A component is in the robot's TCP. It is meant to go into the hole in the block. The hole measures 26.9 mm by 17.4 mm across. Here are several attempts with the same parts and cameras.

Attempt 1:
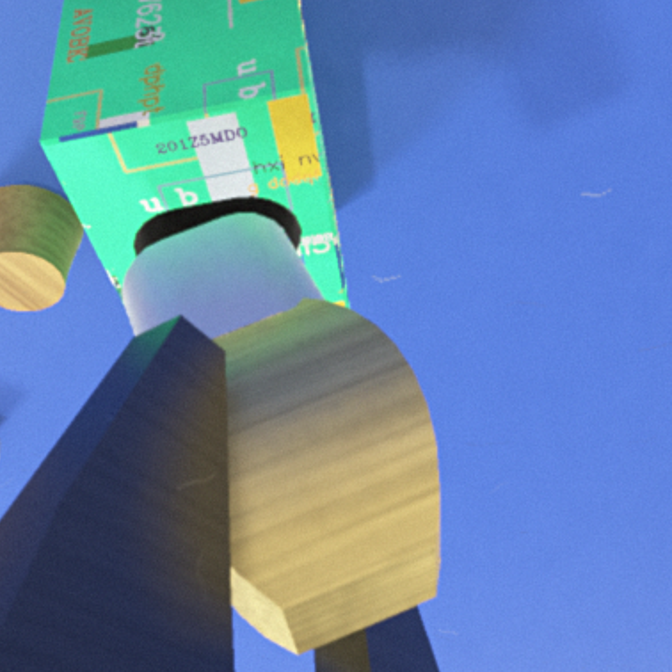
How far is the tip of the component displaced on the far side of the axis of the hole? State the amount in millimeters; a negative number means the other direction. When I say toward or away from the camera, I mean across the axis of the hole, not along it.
-10.5
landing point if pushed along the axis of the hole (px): (202, 195)
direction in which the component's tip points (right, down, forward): [-0.32, -0.67, 0.67]
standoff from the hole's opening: 14.8 mm

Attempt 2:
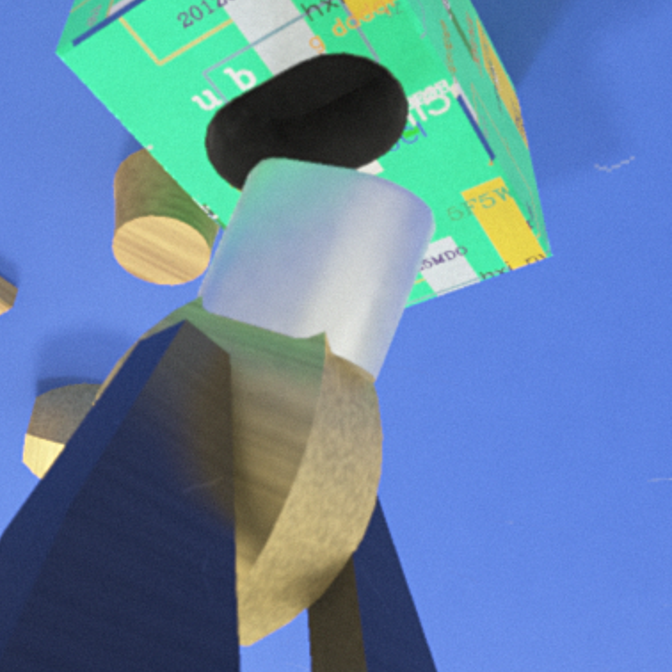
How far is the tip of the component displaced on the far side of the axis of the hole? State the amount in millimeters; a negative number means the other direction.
+1.1
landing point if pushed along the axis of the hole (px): (342, 138)
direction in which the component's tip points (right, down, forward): [0.39, -0.91, 0.14]
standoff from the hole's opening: 10.7 mm

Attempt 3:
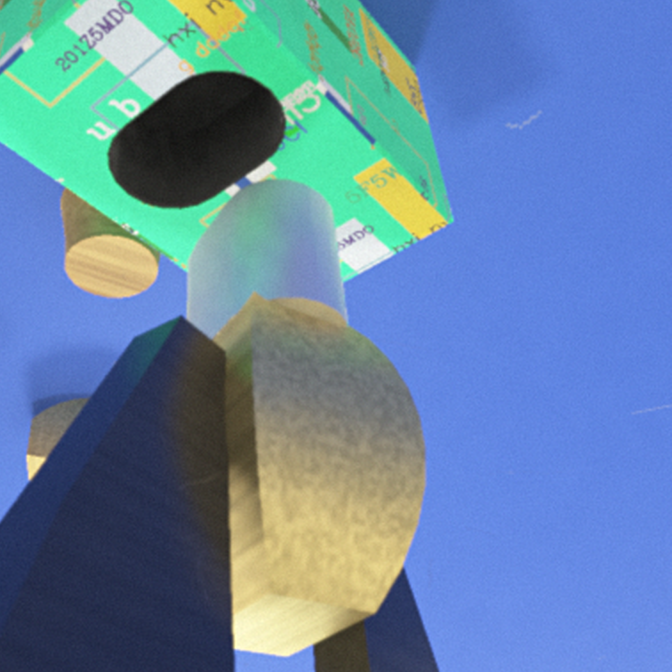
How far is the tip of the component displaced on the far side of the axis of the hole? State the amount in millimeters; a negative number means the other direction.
+7.2
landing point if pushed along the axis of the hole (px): (255, 182)
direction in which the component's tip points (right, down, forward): [-0.02, -0.80, 0.61]
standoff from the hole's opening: 11.6 mm

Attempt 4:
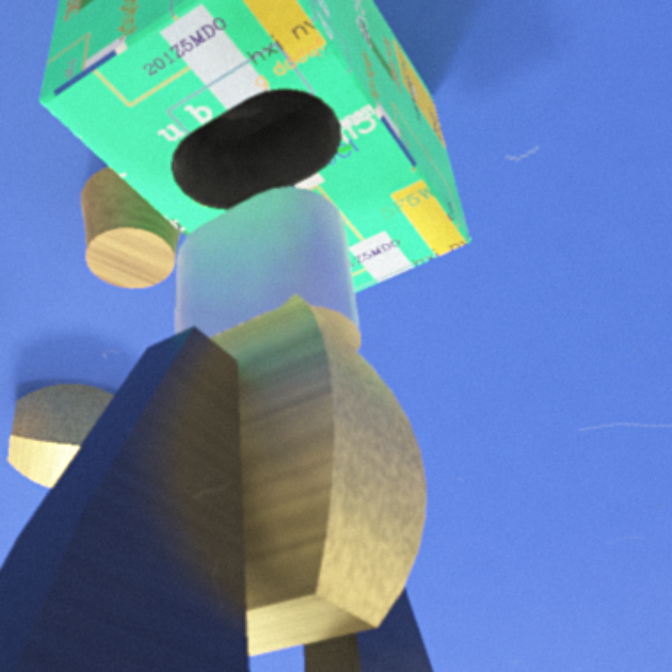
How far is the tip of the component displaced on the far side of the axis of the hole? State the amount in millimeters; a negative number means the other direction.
0.0
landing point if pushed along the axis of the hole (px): (254, 153)
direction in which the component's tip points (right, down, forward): [-0.02, -0.79, 0.61]
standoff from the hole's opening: 18.4 mm

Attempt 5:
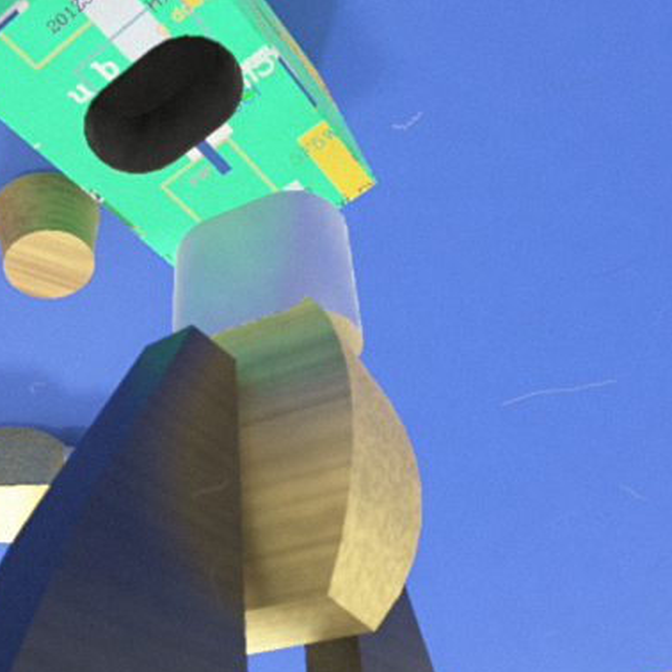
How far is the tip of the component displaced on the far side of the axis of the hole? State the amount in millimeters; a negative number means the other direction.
+6.3
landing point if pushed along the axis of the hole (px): (219, 126)
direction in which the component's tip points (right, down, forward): [-0.02, -0.79, 0.61]
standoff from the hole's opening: 29.7 mm

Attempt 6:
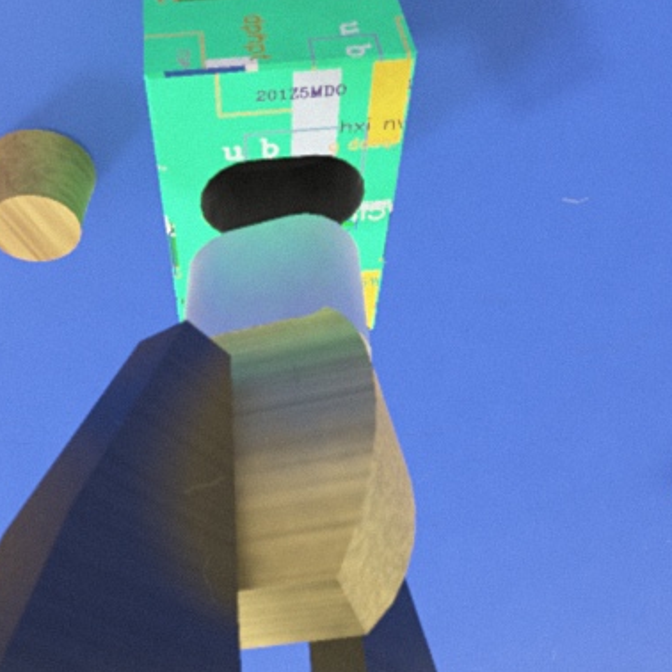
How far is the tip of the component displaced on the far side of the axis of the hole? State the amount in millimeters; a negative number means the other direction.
-8.4
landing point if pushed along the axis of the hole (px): (258, 164)
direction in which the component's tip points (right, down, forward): [0.03, -0.71, 0.70]
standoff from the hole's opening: 21.5 mm

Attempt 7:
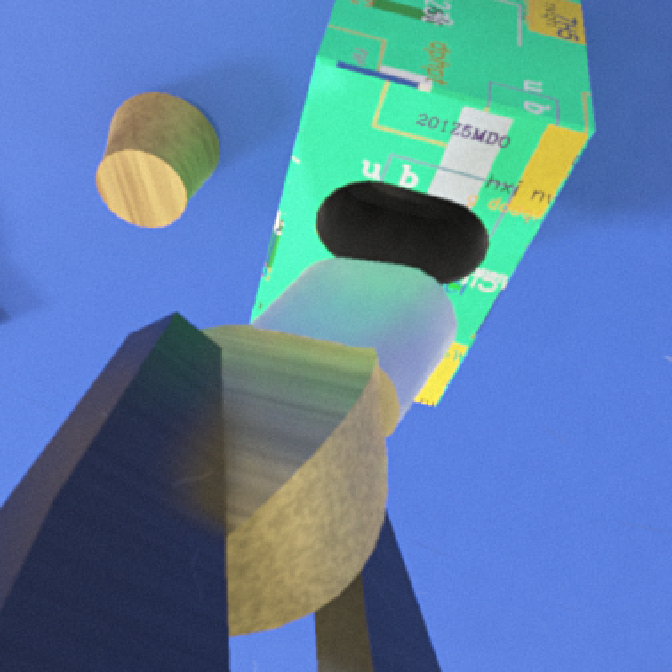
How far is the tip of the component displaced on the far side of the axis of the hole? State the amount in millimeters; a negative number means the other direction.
-1.5
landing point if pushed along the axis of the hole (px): (389, 226)
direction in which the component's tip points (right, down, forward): [0.53, -0.52, 0.66]
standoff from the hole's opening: 18.5 mm

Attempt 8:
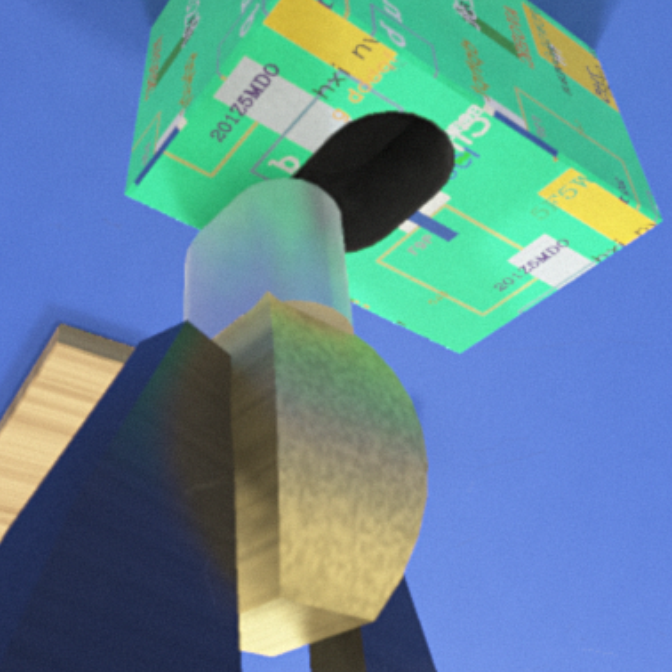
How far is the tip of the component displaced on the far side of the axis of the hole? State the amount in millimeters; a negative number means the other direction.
+4.2
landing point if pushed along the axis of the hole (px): (261, 216)
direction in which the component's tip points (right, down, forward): [-0.01, -0.81, 0.59]
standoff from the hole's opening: 4.0 mm
